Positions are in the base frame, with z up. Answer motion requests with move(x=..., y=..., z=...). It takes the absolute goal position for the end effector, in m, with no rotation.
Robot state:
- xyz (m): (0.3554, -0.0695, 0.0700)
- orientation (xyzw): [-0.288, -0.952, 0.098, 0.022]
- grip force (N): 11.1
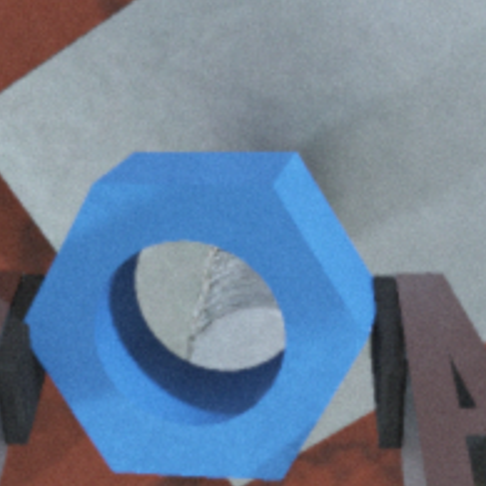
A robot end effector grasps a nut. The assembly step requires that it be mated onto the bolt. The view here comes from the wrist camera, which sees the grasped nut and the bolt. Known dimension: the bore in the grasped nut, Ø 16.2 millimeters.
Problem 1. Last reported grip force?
11.1 N

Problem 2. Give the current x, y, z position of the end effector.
(0.3554, -0.0695, 0.0700)
